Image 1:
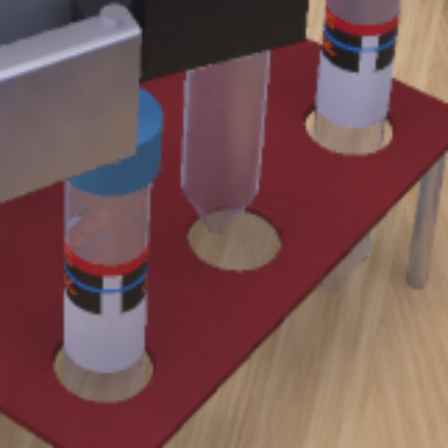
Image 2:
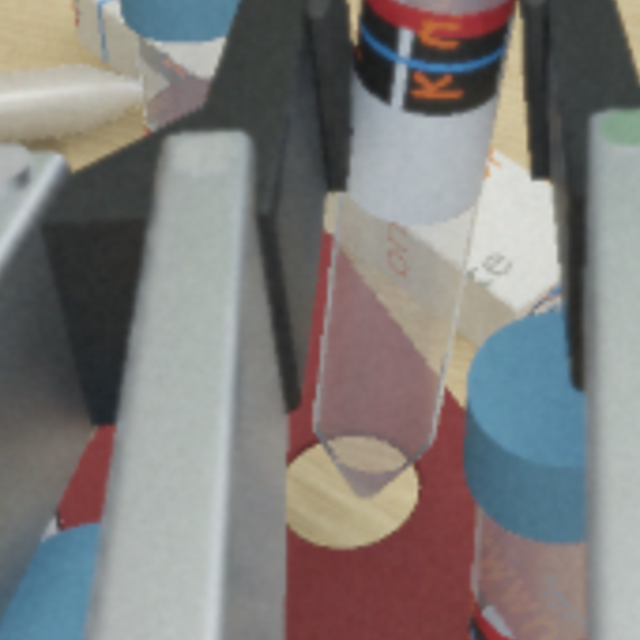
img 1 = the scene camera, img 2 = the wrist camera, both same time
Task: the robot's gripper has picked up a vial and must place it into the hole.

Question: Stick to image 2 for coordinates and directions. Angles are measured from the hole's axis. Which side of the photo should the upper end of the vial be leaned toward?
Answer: The left.

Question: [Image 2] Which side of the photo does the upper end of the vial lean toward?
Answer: The right.

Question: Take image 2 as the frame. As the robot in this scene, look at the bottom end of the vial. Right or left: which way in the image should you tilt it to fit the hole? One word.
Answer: right

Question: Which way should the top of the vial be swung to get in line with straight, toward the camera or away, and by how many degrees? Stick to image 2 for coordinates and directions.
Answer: Away from the camera, 3.2°

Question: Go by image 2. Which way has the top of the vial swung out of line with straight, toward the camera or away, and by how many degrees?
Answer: Toward the camera, 3.2°

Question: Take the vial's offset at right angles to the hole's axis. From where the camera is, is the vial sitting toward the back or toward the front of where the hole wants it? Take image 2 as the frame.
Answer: front

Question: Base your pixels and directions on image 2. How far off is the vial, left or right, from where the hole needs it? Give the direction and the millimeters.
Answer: 2 mm right
